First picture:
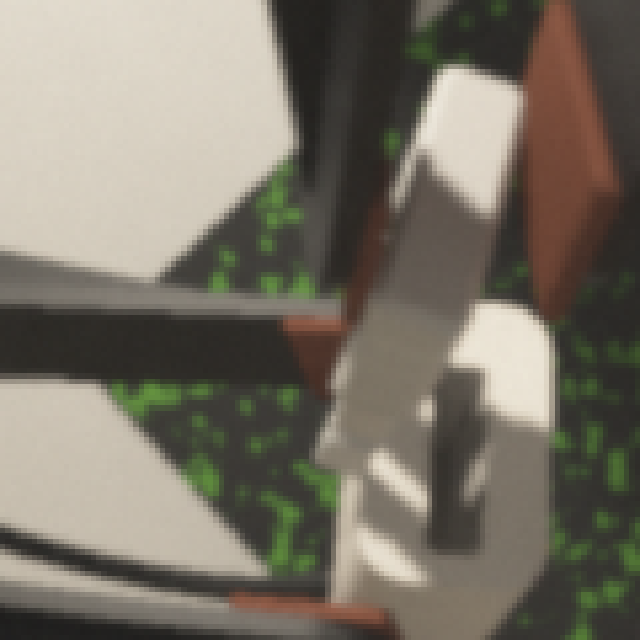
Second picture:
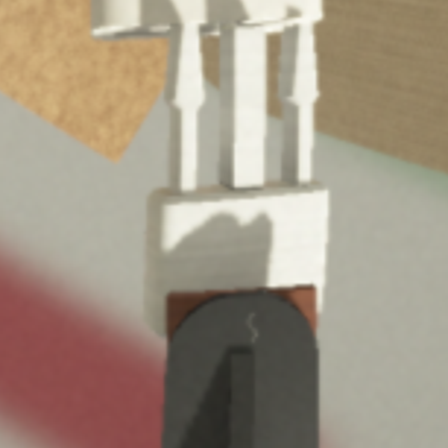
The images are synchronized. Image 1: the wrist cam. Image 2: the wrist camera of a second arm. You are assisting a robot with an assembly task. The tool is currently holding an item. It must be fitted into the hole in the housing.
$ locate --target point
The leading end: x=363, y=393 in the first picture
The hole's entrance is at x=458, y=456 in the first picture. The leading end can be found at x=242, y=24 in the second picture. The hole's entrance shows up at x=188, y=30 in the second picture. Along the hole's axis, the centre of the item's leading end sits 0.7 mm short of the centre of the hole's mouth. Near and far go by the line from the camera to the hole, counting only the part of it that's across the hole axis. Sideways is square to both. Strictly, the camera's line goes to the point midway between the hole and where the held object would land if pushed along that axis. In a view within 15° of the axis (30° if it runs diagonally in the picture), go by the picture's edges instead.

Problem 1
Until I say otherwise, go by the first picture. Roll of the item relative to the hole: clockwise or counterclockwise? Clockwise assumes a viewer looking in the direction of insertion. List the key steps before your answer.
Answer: Across its leading end, its midline runs from x=340, y=384 to x=386, y=401
Matched to the hole, that would run from x=339, y=389 to x=387, y=396
So it's rolled about 12° clockwise
Answer: Clockwise

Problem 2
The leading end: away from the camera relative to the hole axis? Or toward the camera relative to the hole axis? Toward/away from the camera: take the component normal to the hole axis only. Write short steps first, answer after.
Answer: The first picture: leading end at x=363, y=393, hole at x=458, y=456
The second picture: leading end at x=242, y=24, hole at x=188, y=30
Let g be the gap along the axis, d the offset away from the first picture's camera, and s the offset to the right in the first picture
s ≈ -13.0 mm
In the first picture it looks 1.9 mm out along the axis: 0.44 g + 0.89 d + 0.09 s = 1.9
In the second picture it looks -0.3 mm out along the axis: 1.0 g + 0.04 d + 0.09 s = -0.3
Solving: g = 0.7 mm, d = 3.1 mm
Answer: Away

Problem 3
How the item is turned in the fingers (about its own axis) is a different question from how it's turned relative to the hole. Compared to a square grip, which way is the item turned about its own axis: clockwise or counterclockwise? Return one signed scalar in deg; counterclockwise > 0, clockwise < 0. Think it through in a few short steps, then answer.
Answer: Across its leading end, its midline runs from x=340, y=384 to x=386, y=401
Square in the fingers, that would run from x=339, y=393 to x=387, y=392
So it's rolled about 21° clockwise
Answer: -21
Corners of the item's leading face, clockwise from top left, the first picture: x=365, y=310, x=410, y=325, x=360, y=480, x=313, y=463
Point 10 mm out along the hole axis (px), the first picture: x=475, y=420
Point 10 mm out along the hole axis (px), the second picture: x=191, y=92
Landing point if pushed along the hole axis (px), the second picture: x=241, y=20
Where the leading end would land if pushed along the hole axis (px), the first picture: x=362, y=395

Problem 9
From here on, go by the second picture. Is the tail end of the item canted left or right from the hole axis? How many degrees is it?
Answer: Left, 3°
